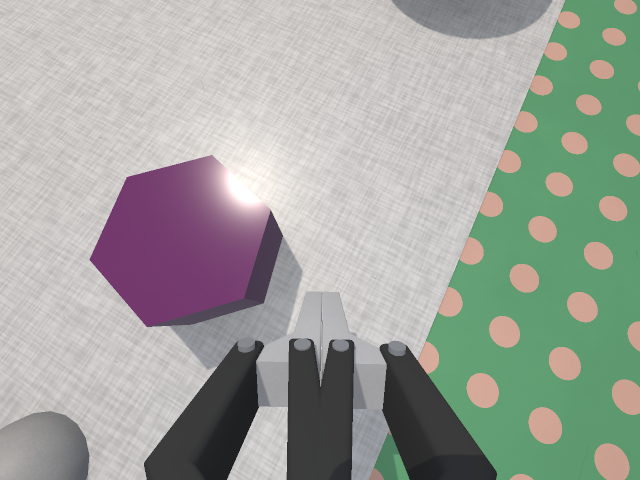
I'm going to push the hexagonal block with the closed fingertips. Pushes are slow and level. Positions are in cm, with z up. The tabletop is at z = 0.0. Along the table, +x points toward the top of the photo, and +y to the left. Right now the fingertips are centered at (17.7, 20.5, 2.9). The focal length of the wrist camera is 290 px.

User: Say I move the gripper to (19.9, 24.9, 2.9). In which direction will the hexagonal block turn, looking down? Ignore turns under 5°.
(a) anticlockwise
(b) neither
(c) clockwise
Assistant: b

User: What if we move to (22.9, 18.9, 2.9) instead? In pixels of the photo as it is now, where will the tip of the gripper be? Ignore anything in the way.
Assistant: (357, 188)

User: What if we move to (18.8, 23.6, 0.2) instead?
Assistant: (261, 287)

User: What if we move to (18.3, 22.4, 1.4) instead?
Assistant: (281, 295)

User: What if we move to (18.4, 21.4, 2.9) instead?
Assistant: (300, 289)

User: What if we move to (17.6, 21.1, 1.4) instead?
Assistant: (308, 311)
